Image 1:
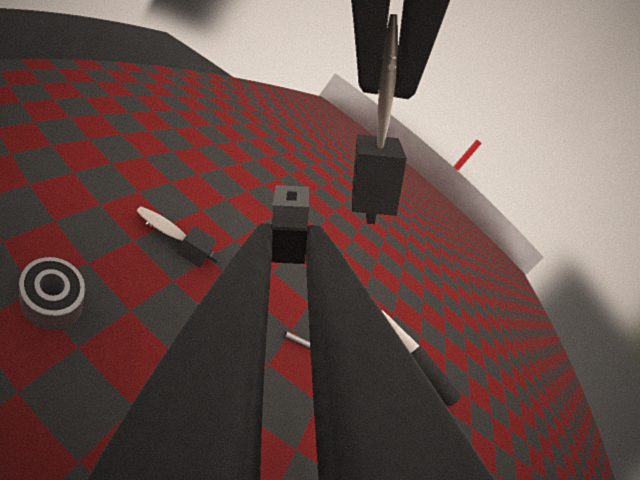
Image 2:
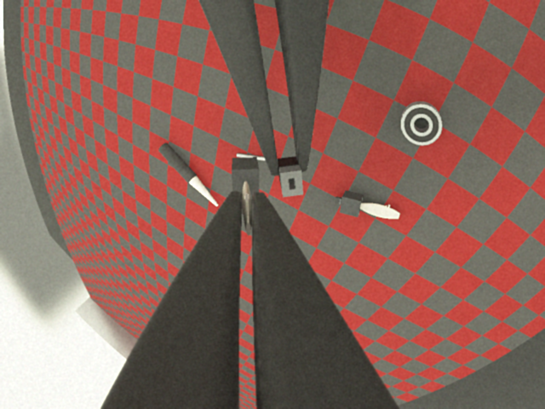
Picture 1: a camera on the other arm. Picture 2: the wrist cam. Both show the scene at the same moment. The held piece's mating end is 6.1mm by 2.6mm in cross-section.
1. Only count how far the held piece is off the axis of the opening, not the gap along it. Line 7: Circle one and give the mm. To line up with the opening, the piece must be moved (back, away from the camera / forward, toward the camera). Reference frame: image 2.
Back, away from the camera, 14 mm
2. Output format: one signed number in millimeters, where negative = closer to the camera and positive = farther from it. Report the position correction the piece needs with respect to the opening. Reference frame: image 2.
14
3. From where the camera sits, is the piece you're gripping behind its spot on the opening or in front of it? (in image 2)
In front
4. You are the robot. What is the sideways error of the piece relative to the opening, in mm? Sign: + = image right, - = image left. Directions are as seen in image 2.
-24 mm
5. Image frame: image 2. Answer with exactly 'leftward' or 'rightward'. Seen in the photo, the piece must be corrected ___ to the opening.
rightward
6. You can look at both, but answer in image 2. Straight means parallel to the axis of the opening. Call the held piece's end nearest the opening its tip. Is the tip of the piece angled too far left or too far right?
Too far left
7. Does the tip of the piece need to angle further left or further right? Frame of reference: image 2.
Further right
